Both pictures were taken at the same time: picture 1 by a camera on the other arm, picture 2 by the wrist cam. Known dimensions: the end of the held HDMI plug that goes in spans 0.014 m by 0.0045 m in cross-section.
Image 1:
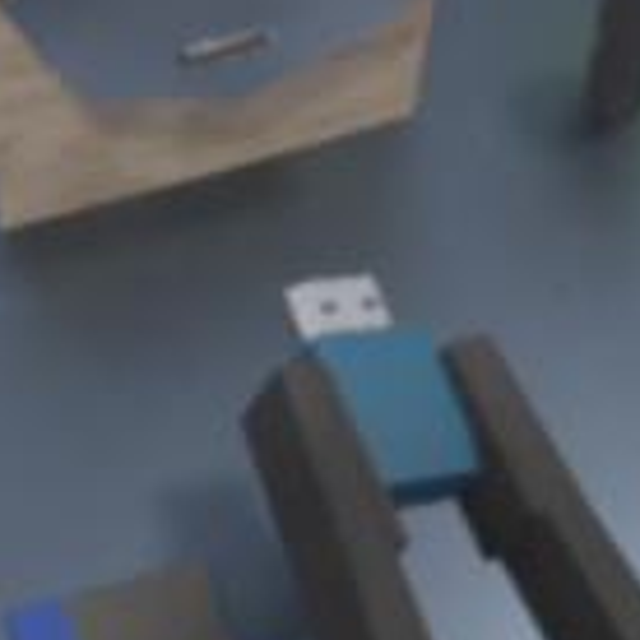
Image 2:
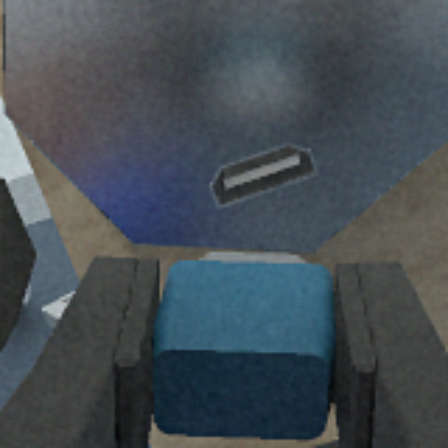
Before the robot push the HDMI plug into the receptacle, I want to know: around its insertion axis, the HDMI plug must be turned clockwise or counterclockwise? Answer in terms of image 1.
Counterclockwise
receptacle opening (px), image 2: (261, 173)
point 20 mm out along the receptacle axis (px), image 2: (260, 217)

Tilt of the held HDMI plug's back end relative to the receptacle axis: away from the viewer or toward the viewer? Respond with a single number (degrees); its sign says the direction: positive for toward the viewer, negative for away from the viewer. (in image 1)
0
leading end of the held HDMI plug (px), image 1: (330, 287)

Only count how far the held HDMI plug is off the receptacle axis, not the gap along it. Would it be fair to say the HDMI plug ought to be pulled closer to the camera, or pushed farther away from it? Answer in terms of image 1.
pushed

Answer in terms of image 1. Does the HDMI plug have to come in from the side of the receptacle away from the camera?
No
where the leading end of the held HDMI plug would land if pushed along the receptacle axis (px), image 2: (256, 167)
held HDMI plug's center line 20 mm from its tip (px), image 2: (245, 346)

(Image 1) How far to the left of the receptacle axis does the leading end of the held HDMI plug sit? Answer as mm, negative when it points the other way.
0
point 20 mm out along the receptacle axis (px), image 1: (273, 159)
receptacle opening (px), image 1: (224, 48)
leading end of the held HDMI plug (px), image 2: (253, 270)
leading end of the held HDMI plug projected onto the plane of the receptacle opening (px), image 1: (221, 44)
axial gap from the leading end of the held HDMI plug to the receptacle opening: 42 mm

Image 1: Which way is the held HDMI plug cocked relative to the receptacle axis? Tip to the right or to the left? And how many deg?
2 degrees right

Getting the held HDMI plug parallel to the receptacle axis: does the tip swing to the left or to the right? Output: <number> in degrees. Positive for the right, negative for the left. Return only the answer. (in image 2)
-1
